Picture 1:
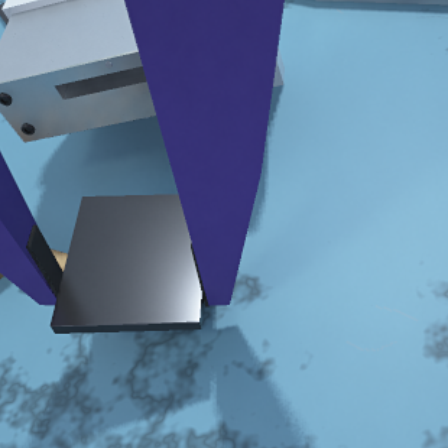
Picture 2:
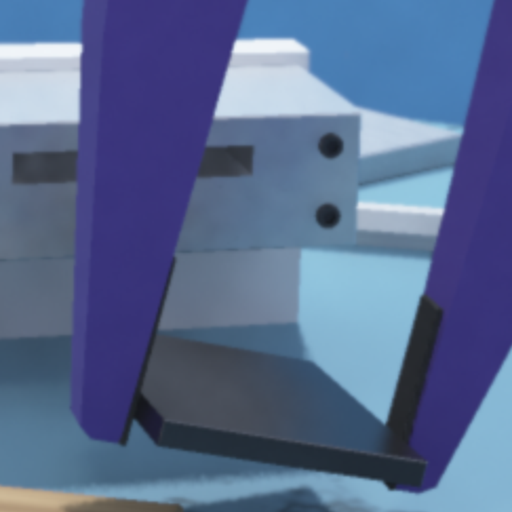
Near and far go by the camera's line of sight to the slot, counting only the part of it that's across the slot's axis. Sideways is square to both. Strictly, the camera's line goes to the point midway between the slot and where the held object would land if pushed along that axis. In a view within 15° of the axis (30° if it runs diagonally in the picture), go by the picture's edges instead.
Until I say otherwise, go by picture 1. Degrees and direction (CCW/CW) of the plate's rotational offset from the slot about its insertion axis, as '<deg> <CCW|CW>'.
13 CW

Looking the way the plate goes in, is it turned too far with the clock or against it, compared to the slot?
With it

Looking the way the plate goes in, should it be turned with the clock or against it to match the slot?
Against it

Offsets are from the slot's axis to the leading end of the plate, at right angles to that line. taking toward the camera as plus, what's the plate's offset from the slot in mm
-15.9 mm

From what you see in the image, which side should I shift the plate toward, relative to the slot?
The left

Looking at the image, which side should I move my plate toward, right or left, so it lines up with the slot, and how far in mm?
Left, 16.0 mm

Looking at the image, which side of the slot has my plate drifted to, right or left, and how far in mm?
Right, 16.0 mm

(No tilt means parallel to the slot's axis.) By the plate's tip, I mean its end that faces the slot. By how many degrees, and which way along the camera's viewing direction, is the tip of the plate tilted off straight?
3° away from the camera
